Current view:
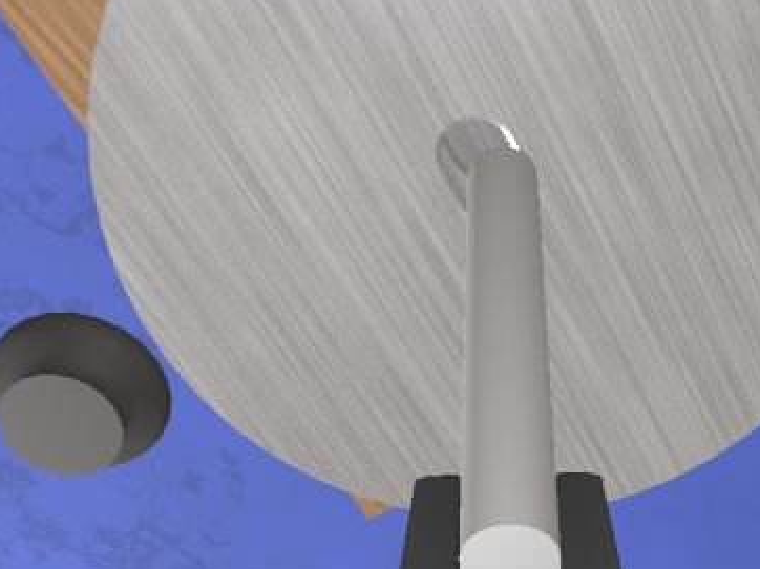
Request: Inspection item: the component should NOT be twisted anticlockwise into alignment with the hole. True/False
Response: False
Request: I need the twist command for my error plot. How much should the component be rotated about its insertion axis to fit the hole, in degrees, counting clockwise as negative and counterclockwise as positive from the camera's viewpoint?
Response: 25.7°
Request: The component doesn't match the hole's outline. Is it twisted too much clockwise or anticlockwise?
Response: clockwise
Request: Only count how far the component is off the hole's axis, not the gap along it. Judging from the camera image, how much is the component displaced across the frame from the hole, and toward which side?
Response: 2.5 mm toward the right
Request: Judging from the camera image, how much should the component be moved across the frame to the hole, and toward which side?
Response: 2.5 mm toward the left
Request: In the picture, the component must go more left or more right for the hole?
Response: More left
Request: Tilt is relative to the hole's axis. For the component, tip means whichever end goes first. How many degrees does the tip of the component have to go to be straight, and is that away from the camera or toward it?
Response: 10.5°, away from the camera
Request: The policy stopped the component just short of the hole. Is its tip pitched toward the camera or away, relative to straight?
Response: Its tip is pitched toward the camera.
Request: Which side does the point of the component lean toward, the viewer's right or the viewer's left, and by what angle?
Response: The viewer's right, 5.0°
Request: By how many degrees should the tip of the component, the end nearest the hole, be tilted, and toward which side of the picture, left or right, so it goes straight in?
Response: 5.0° to the left
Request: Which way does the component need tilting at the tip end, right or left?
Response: Left
